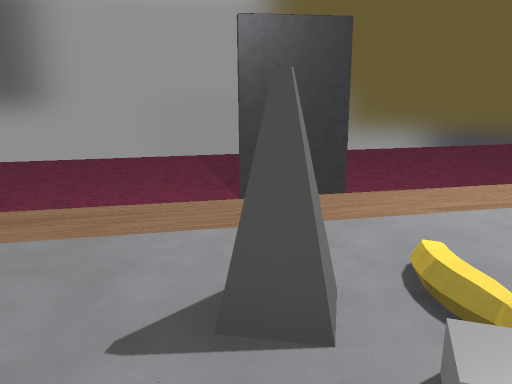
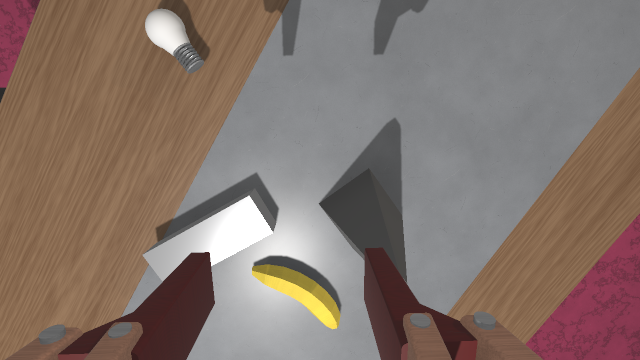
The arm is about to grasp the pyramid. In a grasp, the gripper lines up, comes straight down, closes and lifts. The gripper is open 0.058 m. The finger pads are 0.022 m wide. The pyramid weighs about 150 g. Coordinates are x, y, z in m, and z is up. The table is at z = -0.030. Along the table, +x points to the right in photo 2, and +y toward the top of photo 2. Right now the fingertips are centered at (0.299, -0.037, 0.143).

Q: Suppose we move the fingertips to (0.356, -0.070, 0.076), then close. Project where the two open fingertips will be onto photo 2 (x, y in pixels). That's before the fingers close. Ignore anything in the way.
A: (342, 266) and (434, 264)

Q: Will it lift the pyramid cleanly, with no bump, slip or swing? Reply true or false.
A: true
